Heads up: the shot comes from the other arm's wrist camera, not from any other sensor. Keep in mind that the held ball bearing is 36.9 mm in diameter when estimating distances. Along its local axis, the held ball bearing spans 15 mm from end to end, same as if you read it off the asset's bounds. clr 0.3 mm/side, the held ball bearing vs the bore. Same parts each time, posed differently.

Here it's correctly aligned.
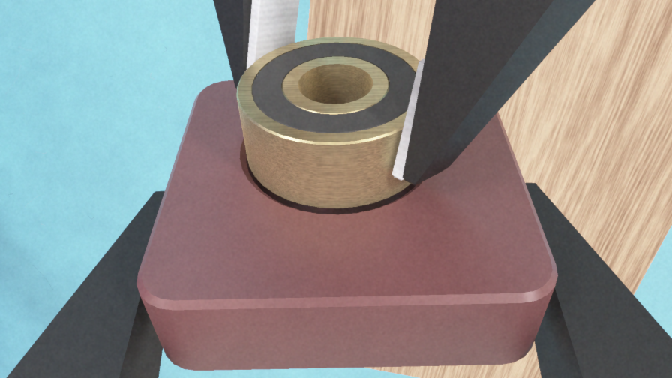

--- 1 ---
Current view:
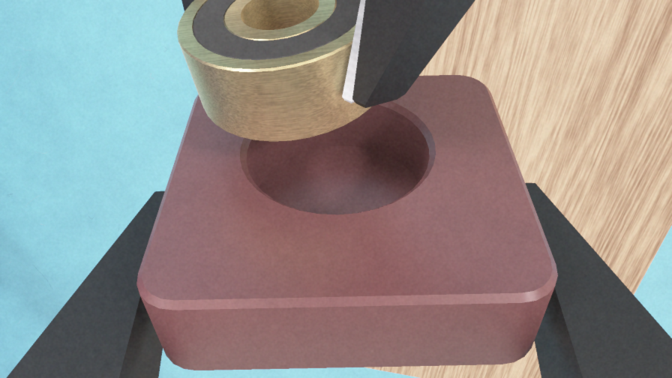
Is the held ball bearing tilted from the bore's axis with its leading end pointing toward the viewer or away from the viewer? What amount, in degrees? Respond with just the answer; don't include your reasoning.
away, 4°

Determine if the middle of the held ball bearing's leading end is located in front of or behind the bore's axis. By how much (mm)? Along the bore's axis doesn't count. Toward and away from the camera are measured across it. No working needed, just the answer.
behind, 5.0 mm

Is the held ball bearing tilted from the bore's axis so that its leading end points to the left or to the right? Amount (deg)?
right, 6°

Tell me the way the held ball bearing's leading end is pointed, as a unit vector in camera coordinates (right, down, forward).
[0.12, 0.68, 0.72]

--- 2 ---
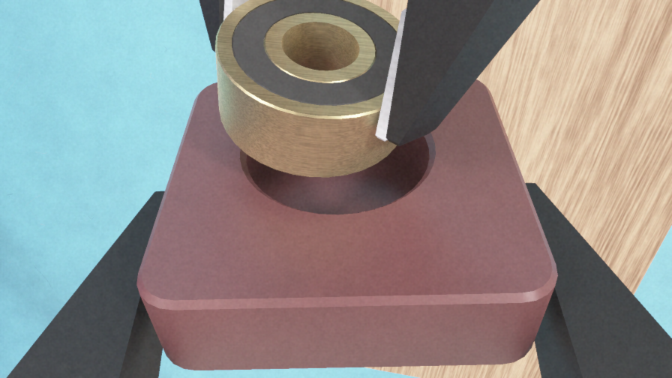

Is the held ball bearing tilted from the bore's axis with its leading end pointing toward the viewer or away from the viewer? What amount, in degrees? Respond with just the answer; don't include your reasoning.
away, 9°

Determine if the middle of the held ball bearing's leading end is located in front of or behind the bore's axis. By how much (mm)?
behind, 2.8 mm

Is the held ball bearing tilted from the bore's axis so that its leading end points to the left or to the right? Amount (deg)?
left, 8°

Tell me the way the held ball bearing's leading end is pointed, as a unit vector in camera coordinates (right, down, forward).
[-0.12, 0.63, 0.77]

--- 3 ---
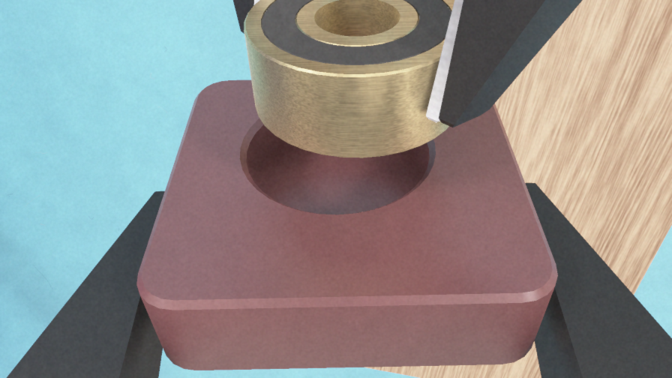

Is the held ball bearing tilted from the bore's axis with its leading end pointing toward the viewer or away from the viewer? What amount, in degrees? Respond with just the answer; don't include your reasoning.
0°

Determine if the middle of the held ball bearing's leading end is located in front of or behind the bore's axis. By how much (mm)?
in front, 4.3 mm

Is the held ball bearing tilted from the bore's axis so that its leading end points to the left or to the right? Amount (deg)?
0°

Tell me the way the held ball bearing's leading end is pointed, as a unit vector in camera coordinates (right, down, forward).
[0.03, 0.74, 0.67]

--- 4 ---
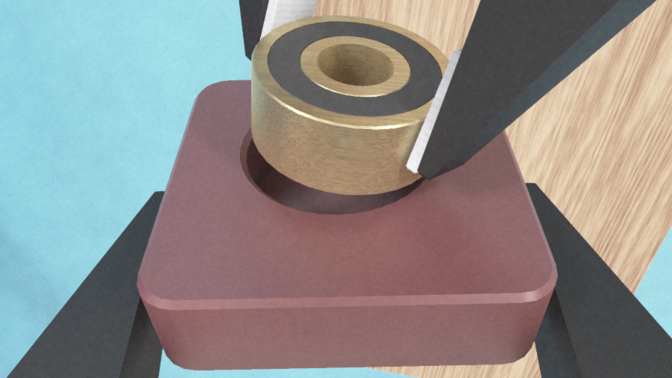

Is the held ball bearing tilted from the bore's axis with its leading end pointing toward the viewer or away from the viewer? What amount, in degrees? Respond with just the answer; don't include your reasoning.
away, 1°

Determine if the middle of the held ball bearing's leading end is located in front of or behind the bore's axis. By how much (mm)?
in front, 1.5 mm

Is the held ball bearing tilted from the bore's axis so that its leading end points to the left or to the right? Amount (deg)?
left, 7°

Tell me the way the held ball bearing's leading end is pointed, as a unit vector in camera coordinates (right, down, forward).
[-0.10, 0.72, 0.69]

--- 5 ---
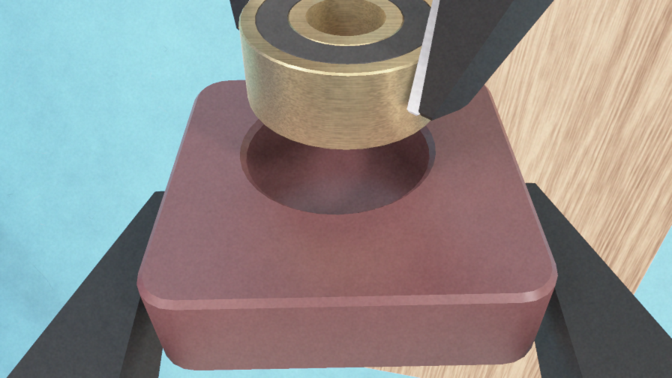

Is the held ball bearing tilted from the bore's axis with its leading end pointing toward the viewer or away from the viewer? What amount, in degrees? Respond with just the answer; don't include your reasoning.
away, 2°

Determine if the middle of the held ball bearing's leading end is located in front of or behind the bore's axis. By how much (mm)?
behind, 1.7 mm

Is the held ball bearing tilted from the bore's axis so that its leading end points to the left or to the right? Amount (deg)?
left, 2°

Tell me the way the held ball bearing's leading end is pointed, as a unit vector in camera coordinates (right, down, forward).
[-0.01, 0.72, 0.69]

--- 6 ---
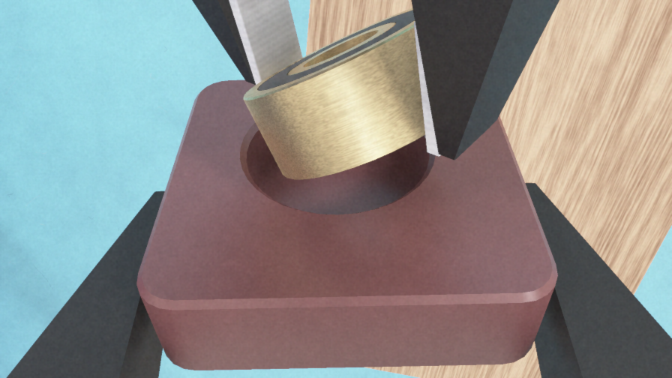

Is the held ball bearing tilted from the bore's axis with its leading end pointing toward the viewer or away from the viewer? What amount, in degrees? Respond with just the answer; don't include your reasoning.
toward, 22°

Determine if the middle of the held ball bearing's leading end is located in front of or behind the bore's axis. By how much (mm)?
in front, 10.0 mm

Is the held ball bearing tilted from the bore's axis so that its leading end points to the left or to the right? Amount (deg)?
right, 24°

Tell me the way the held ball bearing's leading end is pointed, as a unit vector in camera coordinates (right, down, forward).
[0.42, 0.85, 0.31]

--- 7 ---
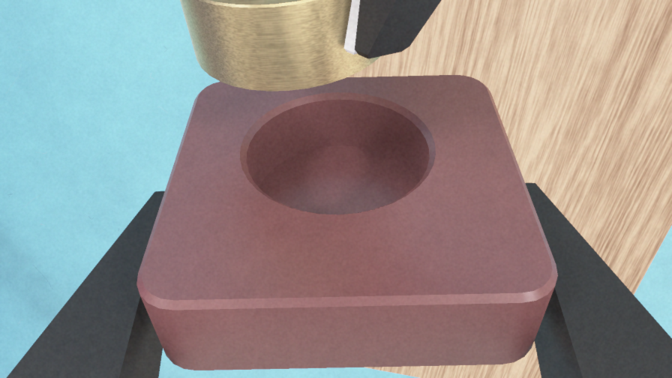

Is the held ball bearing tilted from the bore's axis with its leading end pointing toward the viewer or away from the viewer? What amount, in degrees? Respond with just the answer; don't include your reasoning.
0°

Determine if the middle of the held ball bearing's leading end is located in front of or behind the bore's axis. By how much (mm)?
behind, 6.7 mm

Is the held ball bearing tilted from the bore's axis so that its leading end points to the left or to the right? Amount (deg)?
right, 3°

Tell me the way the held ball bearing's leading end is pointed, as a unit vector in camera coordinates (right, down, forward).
[0.08, 0.73, 0.68]
